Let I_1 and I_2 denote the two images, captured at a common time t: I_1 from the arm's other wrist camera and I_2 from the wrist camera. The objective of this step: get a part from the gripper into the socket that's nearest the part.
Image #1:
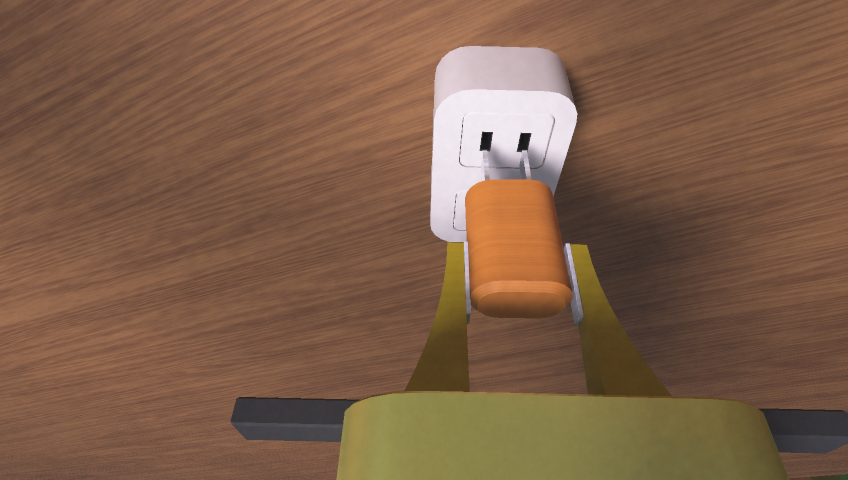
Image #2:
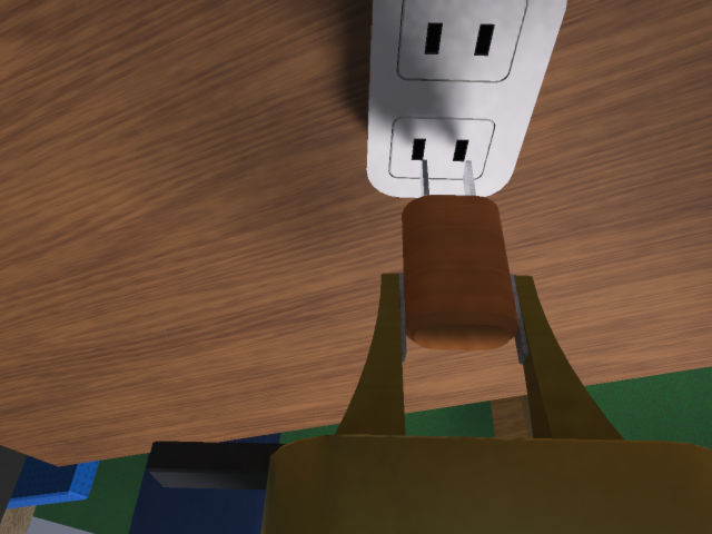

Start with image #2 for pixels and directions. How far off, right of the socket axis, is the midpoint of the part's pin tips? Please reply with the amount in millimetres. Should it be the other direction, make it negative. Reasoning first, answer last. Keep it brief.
Leading end at (445, 167), socket at (439, 150)
Gap along the axis ≈ 7.5 mm
Pushed straight in, it lands at (443, 150)
Its miss has a component of 3.6 px right
Scale that way ≈ 3.37 px/mm
Offset = 3.6 / 3.37 = 1.1 mm
Answer: 1.1
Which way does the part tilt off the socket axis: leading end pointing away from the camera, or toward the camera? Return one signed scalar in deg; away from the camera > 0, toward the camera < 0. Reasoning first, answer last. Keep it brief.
If it were straight, the part would be seen about 43° from end-on
It's seen about 44° from end-on
Its tail end leans 44 - 43 = 1° away from the camera, so its leading end points toward the camera
Answer: -1
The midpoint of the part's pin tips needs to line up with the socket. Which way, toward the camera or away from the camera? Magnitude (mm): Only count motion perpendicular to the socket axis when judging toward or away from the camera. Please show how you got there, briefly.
Image #2: leading end at (445, 167), socket at (439, 150)
Image #1: leading end at (503, 157), socket at (505, 142)
Let g be the gap along the axis, d the offset away from image #2's camera, and s the offset to the right in image #2
s ≈ 1.1 mm
In image #2 it looks 5.1 mm out along the axis: 0.65 g + 0.76 d = 5.1
In image #1 it looks 4.7 mm out along the axis: 0.66 g - 0.75 d - 0.01 s = 4.7
Solving: g = 7.5 mm, d = 0.3 mm
Answer: 0.3 mm toward
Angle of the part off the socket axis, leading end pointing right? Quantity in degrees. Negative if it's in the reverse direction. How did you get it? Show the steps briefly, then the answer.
Leading end at (445, 167)
50 mm back along its center line: (459, 312)
If it were straight, that would be at (460, 310)
The difference has a component of 1.2 px left
At about 4.26 px/mm, that's 1.2 / 4.26 = 0.3 mm
Its tail end leans asin(0.3 / 50) = 0° that way
Answer: 0
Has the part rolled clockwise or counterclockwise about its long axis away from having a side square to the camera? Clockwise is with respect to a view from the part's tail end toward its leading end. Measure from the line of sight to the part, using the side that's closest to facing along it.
Clockwise
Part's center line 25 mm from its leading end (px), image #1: (510, 213)
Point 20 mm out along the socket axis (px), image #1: (510, 184)
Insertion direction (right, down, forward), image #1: [0.02, -0.78, 0.63]
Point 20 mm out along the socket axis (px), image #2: (444, 197)
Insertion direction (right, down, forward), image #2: [0.03, -0.79, 0.61]
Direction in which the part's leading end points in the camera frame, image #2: [0.03, -0.80, 0.59]
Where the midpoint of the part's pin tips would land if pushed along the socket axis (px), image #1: (501, 142)
